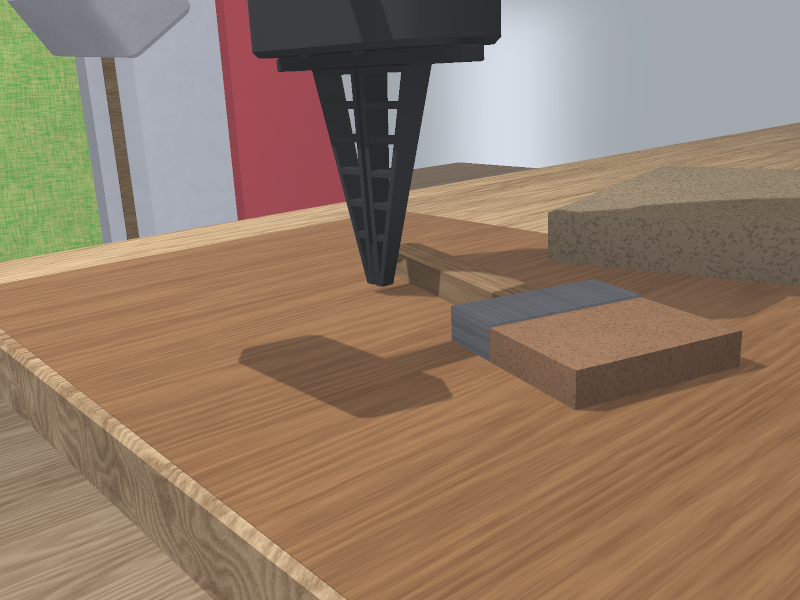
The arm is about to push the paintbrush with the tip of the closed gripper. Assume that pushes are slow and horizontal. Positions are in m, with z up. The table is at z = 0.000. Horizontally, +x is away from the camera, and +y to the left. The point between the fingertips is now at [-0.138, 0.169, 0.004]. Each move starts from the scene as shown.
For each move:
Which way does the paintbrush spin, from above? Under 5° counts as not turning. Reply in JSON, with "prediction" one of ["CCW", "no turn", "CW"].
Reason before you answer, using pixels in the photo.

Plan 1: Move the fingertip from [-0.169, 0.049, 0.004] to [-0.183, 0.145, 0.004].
Center of mass: [532, 312]
Path: [674, 290] to [437, 311]
Looking along the push, its line passes 0.018 m right of the center of mass.
Pushing on the right turns it counterclockwise.
Answer: {"prediction": "CCW"}

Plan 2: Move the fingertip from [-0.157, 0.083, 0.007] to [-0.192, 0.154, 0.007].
Center of mass: [532, 312]
Path: [584, 278] to [414, 310]
Looking along the push, its line passes 0.024 m right of the center of mass.
Pushing on the right turns it counterclockwise.
Answer: {"prediction": "CCW"}

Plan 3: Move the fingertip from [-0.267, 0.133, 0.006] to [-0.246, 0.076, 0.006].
Center of mass: [532, 312]
Path: [494, 388] to [671, 354]
Looking along the push, its line passes 0.058 m right of the center of mass.
Pushing on the right turns it counterclockwise.
Answer: {"prediction": "CCW"}

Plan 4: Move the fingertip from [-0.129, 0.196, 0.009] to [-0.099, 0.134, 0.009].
Center of mass: [532, 312]
Path: [319, 270] to [453, 250]
Looking along the push, its line passes 0.098 m left of the center of mass.
Pushing on the left turns it clockwise.
Answer: {"prediction": "CW"}

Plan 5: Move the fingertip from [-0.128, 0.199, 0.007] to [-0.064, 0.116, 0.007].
Center of mass: [532, 312]
Path: [312, 274] to [482, 237]
Looking along the push, its line passes 0.109 m left of the center of mass.
Pushing on the left turns it clockwise.
Answer: {"prediction": "CW"}

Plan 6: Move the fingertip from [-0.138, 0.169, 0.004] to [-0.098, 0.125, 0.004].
Center of mass: [532, 312]
Path: [380, 283] to [471, 258]
Looking along the push, its line passes 0.082 m left of the center of mass.
Pushing on the left turns it clockwise.
Answer: {"prediction": "CW"}

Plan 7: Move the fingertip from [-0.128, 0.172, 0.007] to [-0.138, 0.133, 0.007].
Center of mass: [532, 312]
Path: [373, 271] to [460, 273]
Looking along the push, its line passes 0.051 m left of the center of mass.
Pushing on the left turns it clockwise.
Answer: {"prediction": "CW"}
